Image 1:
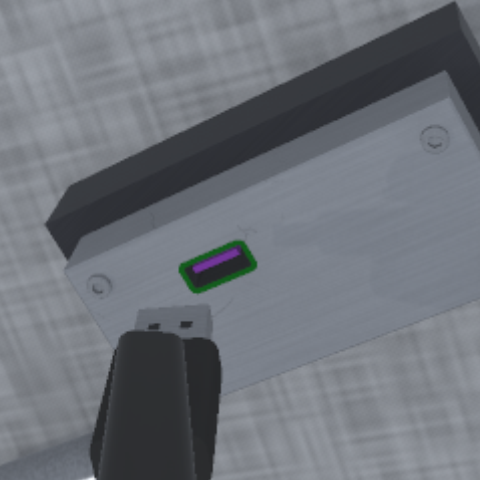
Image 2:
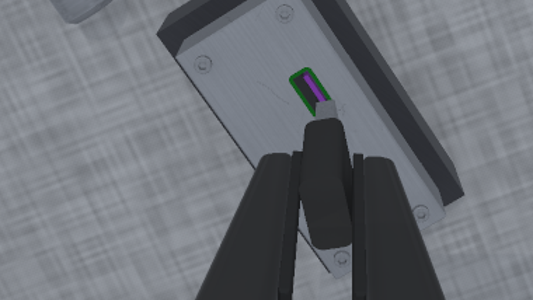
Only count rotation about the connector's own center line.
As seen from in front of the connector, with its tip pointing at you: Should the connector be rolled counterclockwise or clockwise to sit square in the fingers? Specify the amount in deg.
12.7° counterclockwise
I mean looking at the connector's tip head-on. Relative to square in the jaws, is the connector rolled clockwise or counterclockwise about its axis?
Clockwise
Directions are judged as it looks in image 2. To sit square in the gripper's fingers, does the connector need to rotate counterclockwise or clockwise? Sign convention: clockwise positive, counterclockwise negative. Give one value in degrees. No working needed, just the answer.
12.7
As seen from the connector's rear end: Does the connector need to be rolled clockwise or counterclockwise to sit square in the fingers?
Clockwise
